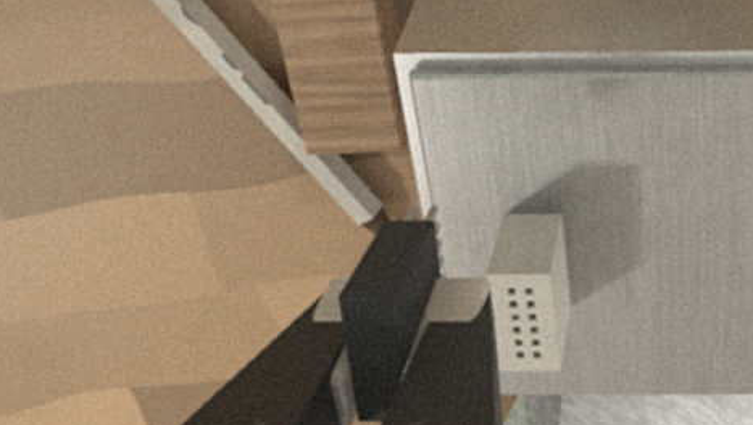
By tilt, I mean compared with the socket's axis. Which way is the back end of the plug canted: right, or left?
It's canted left.
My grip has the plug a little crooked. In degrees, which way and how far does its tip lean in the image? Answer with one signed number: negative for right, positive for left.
-3°
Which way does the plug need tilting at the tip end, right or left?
Left
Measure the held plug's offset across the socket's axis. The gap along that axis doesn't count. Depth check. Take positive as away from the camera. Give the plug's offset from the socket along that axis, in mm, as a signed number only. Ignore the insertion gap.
-17.1
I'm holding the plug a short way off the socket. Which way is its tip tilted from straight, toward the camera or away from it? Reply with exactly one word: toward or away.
away
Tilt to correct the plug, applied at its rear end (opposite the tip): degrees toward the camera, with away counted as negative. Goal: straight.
-8°
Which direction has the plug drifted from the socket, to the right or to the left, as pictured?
It has drifted to the left.
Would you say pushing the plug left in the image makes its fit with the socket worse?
Yes
